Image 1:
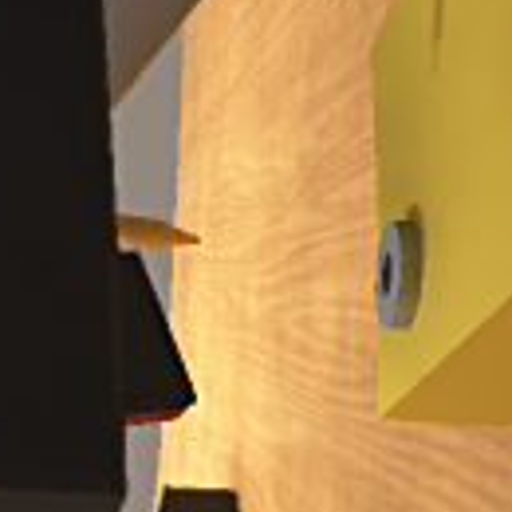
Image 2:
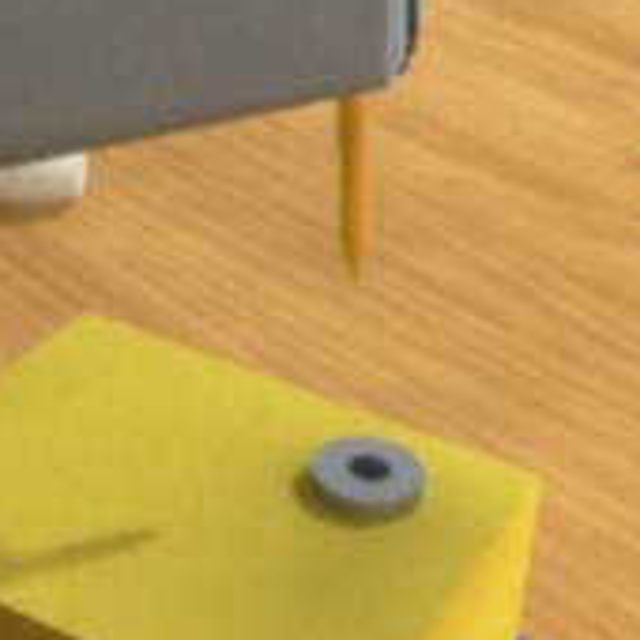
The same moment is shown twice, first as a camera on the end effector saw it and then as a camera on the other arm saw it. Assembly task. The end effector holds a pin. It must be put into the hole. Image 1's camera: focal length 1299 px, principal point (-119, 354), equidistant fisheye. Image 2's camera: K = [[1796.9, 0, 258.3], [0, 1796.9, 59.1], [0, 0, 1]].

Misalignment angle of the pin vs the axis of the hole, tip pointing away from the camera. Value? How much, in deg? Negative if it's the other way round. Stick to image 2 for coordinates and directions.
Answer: 1
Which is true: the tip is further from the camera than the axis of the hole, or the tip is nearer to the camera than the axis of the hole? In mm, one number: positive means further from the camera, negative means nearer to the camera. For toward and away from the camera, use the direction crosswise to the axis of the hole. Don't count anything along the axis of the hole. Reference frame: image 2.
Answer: 0.2
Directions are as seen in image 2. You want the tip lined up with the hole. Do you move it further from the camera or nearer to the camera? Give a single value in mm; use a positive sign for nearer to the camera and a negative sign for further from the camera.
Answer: 0.2
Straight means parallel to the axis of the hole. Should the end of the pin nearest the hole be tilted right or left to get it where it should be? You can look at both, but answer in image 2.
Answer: left
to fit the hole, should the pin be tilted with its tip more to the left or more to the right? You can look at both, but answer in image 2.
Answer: left
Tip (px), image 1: (201, 240)
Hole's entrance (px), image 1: (387, 274)
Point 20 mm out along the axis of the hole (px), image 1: (208, 261)
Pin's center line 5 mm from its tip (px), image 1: (155, 233)
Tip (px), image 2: (355, 283)
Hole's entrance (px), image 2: (368, 468)
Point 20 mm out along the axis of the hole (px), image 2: (388, 299)
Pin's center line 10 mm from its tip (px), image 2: (354, 193)
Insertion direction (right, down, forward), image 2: [-0.07, 0.93, 0.37]
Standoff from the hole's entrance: 21.2 mm
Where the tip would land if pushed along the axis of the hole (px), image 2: (336, 462)
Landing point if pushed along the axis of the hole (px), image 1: (393, 254)
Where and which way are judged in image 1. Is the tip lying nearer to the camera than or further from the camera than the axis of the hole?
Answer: Nearer
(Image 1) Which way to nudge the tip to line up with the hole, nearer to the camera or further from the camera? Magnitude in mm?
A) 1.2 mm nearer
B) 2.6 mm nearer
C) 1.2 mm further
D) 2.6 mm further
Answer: D
